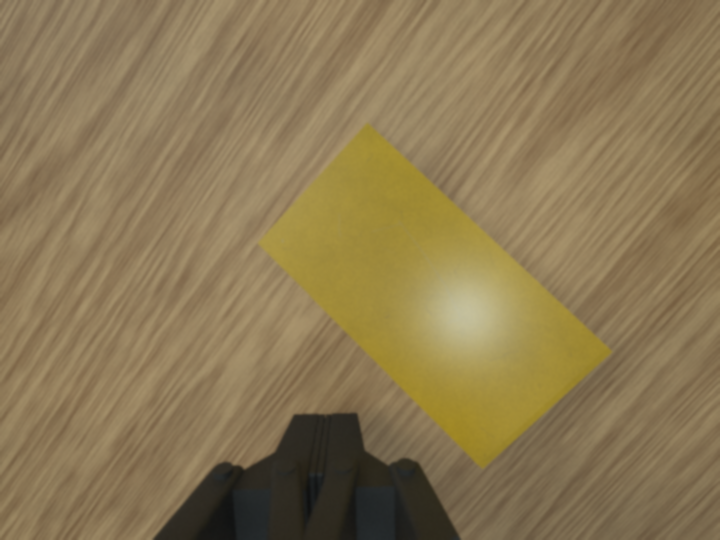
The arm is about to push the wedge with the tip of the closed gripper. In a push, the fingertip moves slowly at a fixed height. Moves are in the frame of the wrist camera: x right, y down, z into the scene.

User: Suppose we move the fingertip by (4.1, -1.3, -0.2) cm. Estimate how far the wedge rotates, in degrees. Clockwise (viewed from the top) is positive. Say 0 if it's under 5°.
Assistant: -26

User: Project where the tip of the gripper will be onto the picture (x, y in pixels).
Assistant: (455, 402)

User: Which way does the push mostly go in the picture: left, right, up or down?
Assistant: right
